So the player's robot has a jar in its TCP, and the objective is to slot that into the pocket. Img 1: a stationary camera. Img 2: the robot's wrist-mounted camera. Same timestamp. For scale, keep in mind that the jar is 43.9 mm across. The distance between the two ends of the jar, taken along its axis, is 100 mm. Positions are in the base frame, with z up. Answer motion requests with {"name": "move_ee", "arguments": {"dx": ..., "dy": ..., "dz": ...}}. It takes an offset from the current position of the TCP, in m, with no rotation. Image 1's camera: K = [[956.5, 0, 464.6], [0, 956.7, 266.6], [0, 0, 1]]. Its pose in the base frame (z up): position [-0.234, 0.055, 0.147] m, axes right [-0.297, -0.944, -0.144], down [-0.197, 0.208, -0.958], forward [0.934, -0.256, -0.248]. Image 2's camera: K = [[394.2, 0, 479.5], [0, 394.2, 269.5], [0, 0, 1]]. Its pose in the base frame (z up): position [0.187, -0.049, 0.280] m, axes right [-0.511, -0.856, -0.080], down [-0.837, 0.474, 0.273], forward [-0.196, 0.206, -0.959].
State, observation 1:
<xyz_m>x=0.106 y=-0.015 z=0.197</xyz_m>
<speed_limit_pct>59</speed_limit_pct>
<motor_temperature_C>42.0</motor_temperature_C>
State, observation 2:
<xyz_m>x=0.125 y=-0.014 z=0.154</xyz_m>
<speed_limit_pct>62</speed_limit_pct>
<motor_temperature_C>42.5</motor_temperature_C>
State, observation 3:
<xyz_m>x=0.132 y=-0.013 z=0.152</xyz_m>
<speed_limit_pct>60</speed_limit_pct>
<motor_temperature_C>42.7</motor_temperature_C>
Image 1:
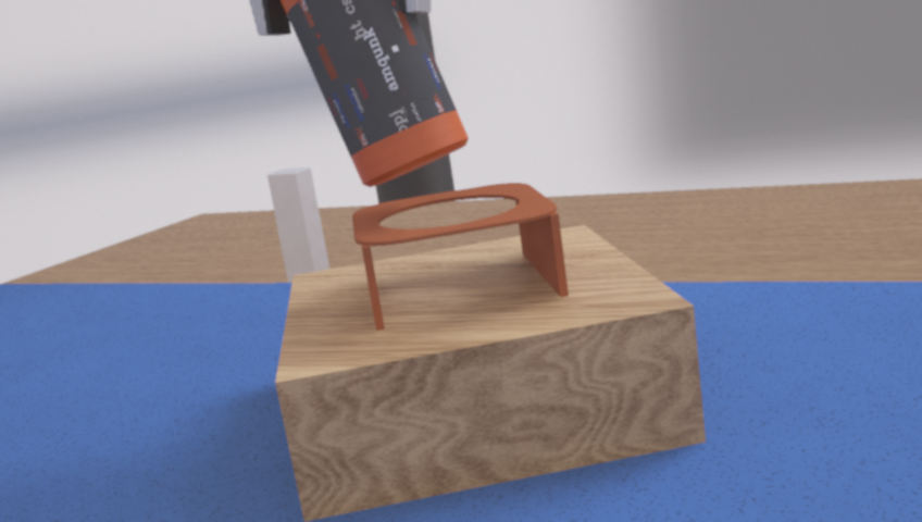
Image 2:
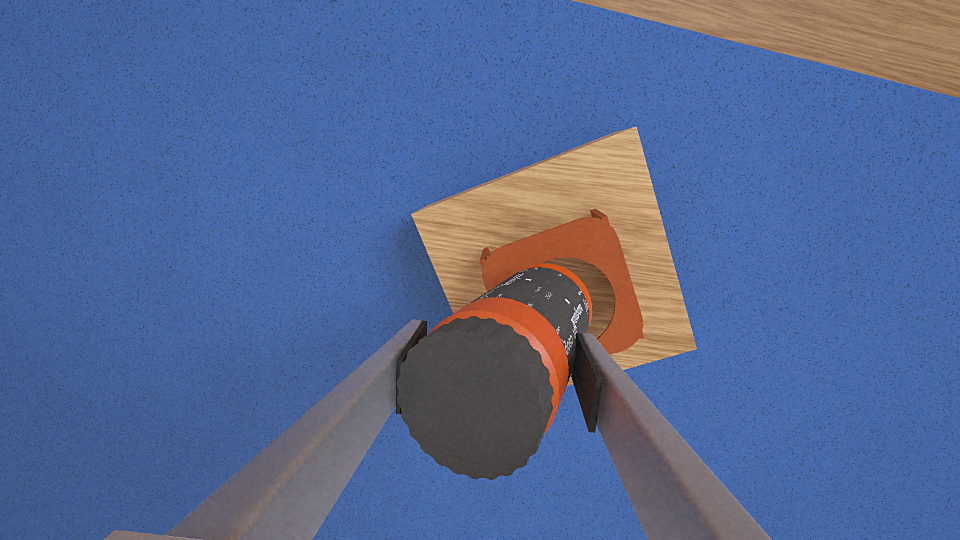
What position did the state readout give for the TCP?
x=0.132 y=-0.013 z=0.152

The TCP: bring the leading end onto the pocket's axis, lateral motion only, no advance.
{"name": "move_ee", "arguments": {"dx": -0.011, "dy": -0.006, "dz": 0.000}}

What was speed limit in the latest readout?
60%
